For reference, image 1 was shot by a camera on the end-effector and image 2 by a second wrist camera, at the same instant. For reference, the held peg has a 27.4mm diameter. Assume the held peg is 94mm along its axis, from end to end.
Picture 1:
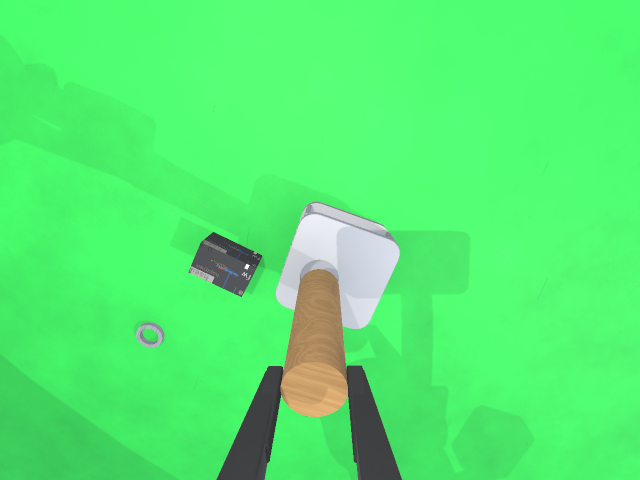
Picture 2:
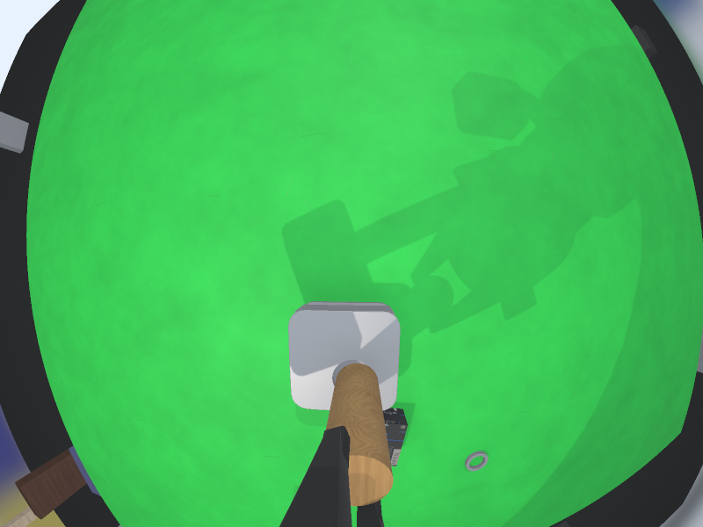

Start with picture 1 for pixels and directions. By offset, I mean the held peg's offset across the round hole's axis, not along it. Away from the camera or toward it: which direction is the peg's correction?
Toward the camera.
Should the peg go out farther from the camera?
No
